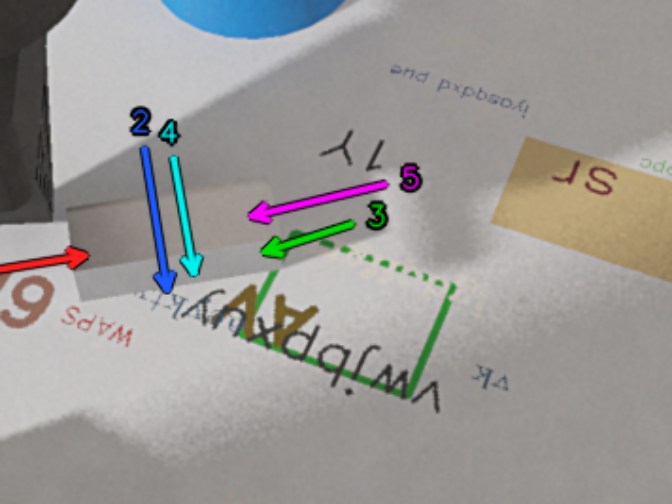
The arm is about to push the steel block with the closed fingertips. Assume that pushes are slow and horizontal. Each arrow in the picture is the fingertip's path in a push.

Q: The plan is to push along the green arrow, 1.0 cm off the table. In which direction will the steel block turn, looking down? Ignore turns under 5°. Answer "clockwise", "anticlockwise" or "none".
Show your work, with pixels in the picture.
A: The push goes from (351, 224) to (264, 251).
In the picture, it goes mostly left.
The center of mass is at (174, 238). Projected to the push's height, it's at (174, 232).
The push's line passes below the center of mass.
Pushing left, below the center of mass, turns it clockwise.
Answer: clockwise
